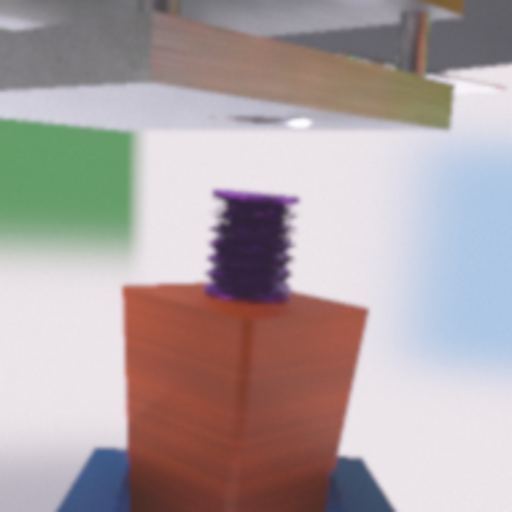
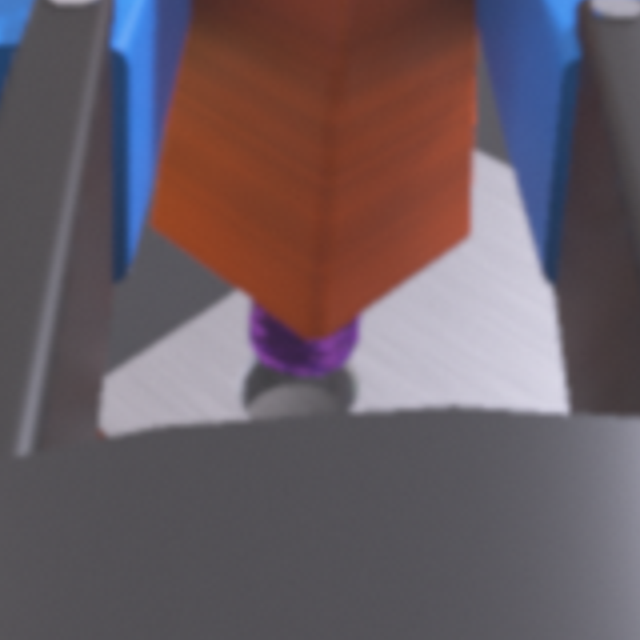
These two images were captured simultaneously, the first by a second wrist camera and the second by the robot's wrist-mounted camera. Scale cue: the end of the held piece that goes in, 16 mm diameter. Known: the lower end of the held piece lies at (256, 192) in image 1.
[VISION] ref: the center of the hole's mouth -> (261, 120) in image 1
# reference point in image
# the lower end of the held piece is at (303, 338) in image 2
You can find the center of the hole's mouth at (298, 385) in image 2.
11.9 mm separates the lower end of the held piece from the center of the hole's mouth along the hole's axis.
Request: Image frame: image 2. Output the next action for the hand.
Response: Swing the held piece's back end 2 degrees left, pivoting on its tip. Shift the held piece 4 mm to the far side. Then push it straight in.
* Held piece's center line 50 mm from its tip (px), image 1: (231, 468)
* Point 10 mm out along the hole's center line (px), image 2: (300, 327)
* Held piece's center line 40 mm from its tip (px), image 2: (326, 81)
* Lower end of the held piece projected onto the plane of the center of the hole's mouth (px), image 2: (300, 408)
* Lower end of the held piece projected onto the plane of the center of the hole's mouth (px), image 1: (260, 118)
